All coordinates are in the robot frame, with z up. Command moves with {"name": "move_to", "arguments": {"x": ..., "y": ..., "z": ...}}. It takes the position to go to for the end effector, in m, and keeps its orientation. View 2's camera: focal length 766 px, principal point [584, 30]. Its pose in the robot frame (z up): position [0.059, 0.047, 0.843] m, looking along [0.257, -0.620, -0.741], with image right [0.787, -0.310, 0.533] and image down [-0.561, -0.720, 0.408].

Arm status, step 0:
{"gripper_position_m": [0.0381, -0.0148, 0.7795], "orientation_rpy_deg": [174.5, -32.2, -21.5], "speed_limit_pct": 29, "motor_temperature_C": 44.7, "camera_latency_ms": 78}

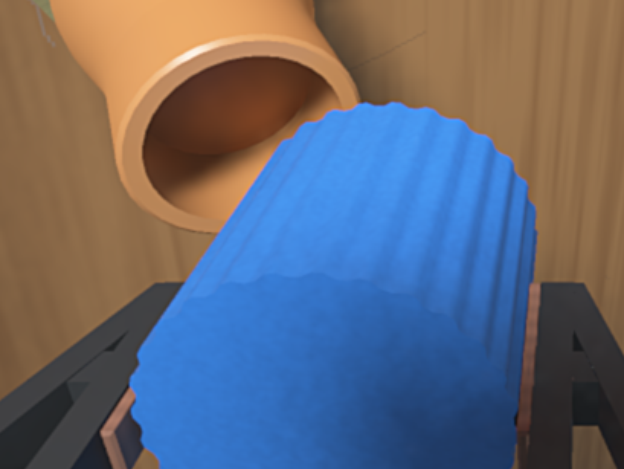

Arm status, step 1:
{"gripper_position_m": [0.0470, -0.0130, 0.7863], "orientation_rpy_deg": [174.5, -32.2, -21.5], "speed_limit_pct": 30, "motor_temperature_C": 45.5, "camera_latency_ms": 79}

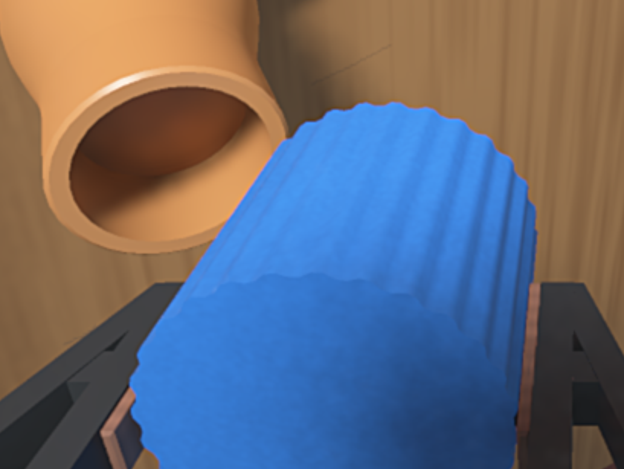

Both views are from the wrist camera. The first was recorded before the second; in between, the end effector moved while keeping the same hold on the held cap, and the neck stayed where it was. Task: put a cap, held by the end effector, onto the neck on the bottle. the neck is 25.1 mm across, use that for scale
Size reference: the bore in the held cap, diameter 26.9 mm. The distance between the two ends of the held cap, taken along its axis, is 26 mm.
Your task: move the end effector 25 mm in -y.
{"name": "move_to", "arguments": {"x": 0.0470, "y": -0.0380, "z": 0.7863}}

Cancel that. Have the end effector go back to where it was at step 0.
{"name": "move_to", "arguments": {"x": 0.0381, "y": -0.0148, "z": 0.7795}}

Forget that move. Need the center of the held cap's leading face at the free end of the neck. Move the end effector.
{"name": "move_to", "arguments": {"x": 0.0308, "y": -0.0014, "z": 0.7688}}
